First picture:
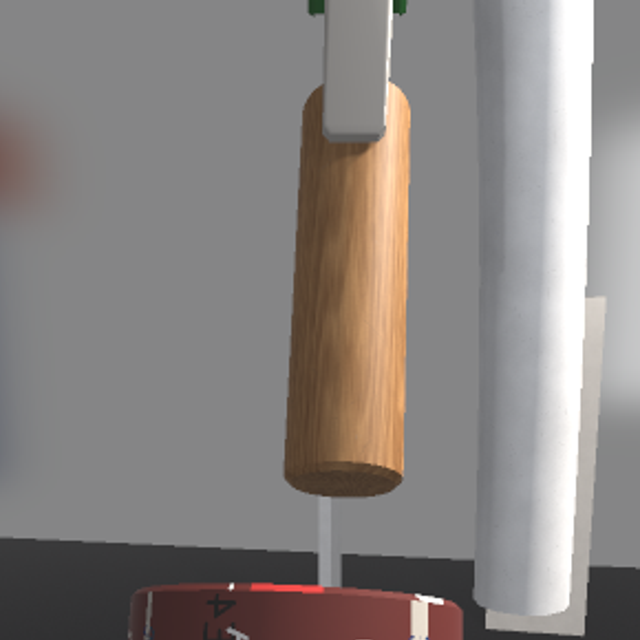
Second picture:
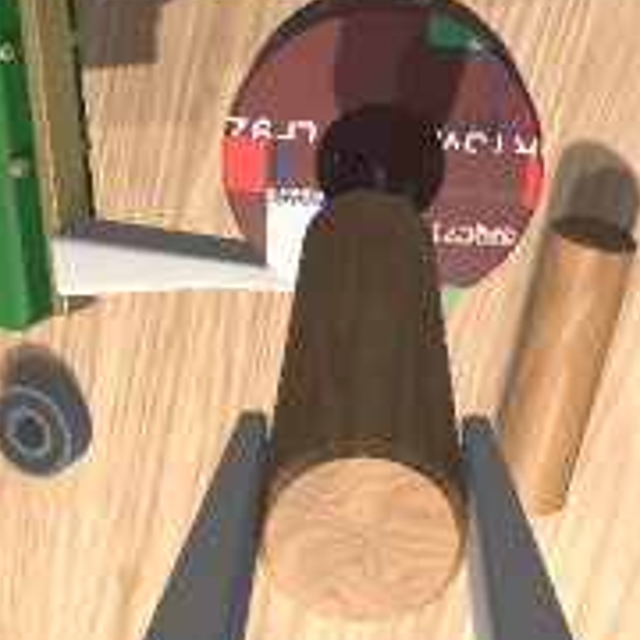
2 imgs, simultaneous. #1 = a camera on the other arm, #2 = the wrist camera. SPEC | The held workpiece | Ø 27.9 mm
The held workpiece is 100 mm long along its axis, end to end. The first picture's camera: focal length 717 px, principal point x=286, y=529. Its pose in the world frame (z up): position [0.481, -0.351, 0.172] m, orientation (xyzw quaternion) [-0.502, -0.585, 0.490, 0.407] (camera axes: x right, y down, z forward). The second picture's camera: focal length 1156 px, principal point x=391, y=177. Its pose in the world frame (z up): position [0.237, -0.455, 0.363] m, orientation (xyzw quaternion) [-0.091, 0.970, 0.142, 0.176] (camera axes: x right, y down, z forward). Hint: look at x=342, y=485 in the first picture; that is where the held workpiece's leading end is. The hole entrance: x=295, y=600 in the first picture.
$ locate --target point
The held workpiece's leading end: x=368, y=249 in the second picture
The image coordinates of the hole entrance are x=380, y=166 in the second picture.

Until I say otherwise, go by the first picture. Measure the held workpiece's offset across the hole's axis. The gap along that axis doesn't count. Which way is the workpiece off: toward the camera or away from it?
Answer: Toward the camera, 2.1 mm.
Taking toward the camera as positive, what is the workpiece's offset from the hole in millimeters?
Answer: 2.1 mm
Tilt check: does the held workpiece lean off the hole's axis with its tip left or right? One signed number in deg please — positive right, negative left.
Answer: 0
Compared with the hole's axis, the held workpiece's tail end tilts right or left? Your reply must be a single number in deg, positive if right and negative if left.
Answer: 0
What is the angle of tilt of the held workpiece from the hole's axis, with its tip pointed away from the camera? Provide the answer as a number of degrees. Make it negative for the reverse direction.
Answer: -1
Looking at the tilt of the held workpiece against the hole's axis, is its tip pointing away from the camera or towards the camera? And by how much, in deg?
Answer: towards, 1°
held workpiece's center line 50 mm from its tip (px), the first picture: x=349, y=289
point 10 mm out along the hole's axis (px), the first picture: x=297, y=557
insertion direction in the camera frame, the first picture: [-0.04, 0.98, -0.18]
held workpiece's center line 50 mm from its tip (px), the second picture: x=365, y=359
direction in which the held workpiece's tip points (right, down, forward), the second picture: [-0.01, -0.31, 0.95]
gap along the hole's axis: 27.1 mm
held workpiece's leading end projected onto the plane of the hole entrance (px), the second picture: x=371, y=206
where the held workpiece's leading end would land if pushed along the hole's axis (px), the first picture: x=338, y=601
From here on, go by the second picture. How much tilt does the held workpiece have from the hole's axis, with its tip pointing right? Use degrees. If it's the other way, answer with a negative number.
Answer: -1
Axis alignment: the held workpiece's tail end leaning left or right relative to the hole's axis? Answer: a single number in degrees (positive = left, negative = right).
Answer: -1
